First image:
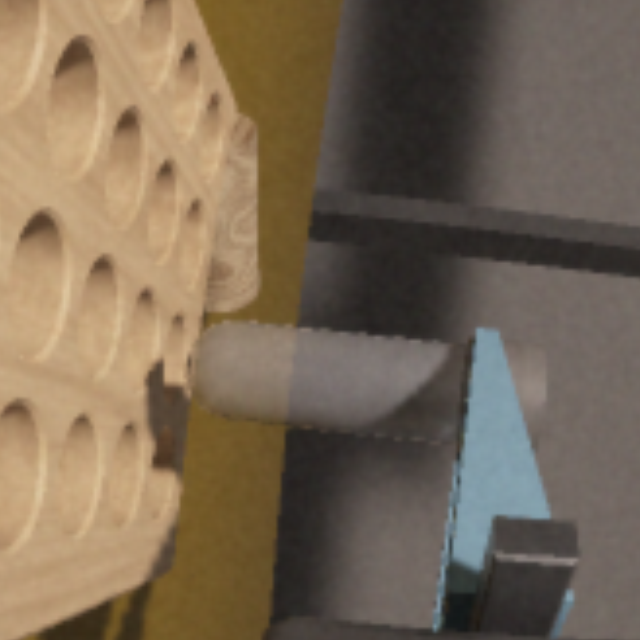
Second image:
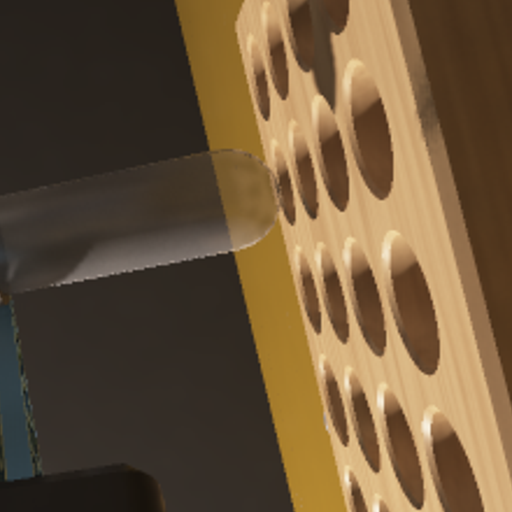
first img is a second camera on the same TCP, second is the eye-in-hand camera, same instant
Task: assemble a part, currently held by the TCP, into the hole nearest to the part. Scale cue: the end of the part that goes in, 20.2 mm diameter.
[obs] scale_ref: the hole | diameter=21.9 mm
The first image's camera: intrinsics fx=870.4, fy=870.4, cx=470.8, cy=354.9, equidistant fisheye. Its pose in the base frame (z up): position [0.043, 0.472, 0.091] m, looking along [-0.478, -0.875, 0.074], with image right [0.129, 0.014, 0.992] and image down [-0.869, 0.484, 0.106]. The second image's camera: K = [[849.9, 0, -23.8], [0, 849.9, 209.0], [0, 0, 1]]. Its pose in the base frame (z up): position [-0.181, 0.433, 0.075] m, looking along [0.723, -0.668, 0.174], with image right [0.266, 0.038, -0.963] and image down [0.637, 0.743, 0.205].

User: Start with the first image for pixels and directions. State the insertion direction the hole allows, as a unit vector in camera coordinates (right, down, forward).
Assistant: [-0.99, -0.11, -0.07]
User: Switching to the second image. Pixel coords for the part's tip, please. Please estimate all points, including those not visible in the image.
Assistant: (278, 189)
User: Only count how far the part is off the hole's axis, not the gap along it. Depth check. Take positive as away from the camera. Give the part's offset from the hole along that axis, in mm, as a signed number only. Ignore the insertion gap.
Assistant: -4.9
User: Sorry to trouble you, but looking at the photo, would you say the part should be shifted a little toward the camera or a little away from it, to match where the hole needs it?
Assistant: away
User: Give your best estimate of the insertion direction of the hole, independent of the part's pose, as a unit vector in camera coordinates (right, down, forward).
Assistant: [0.96, -0.21, -0.17]
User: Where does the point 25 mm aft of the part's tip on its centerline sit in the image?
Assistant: (150, 215)
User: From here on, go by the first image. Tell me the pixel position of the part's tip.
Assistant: (188, 365)
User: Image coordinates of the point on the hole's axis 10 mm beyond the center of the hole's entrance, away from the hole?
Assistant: (188, 346)
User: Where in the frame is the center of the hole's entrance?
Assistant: (144, 341)
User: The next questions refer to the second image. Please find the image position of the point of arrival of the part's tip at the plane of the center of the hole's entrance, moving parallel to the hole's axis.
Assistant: (340, 176)
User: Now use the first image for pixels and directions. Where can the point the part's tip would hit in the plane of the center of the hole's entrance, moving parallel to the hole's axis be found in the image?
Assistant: (134, 359)
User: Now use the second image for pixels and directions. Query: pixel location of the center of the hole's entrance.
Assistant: (329, 153)
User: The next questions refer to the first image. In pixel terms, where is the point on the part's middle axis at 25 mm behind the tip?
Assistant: (306, 378)
